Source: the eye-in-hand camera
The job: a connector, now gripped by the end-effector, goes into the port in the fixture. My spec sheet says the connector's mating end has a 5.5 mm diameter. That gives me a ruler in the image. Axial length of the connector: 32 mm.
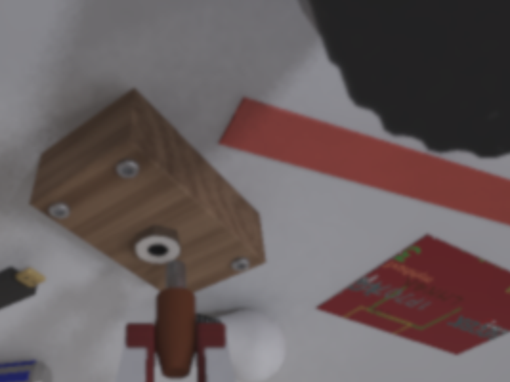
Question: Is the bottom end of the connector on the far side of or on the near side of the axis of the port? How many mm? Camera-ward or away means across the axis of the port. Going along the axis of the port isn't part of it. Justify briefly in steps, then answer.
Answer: Tip at (175, 263), port at (158, 250)
Gap along the axis ≈ 0.2 mm
Pushed straight in, it lands at (175, 263)
Its miss has a component of 12.9 px to the far side
Scale that way ≈ 2.19 px/mm
Offset = 12.9 / 2.19 = 5.9 mm
So: far side, 5.9 mm

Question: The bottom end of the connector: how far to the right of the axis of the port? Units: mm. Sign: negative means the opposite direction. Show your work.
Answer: Tip at (175, 263), port at (158, 250)
Gap along the axis ≈ 0.2 mm
Pushed straight in, it lands at (175, 263)
Its miss has a component of 17.9 px right
Scale that way ≈ 3.69 px/mm
Offset = 17.9 / 3.69 = 4.9 mm
So: 4.9

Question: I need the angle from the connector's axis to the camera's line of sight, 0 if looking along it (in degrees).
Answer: 55°

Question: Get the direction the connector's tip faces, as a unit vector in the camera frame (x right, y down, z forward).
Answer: [0.00, -0.79, 0.62]
